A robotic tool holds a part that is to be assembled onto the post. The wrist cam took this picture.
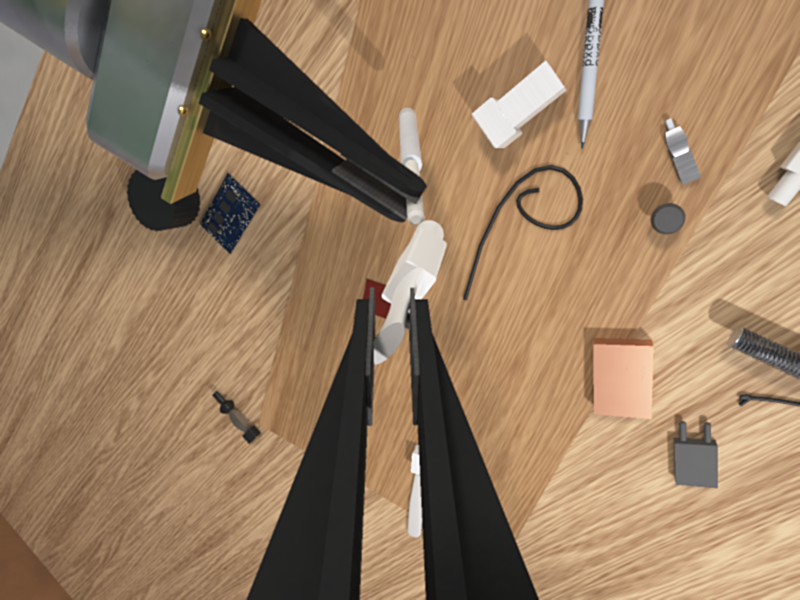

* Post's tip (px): (416, 219)
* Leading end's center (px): (429, 233)
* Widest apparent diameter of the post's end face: 10 px
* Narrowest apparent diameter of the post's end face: 9 px
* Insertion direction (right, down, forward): [-0.02, -0.60, 0.80]
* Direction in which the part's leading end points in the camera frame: [0.21, -0.55, 0.81]
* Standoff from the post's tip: 7 mm
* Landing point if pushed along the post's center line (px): (428, 225)
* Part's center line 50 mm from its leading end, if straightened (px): (438, 302)

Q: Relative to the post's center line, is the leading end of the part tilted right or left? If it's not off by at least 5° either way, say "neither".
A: Right

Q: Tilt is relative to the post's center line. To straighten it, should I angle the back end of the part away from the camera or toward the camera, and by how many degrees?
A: Away from the camera, 5 degrees

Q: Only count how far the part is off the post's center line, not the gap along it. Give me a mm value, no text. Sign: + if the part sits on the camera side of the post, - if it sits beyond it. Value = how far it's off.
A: -3

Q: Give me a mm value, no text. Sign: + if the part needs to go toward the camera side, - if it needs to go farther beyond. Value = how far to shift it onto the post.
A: 3
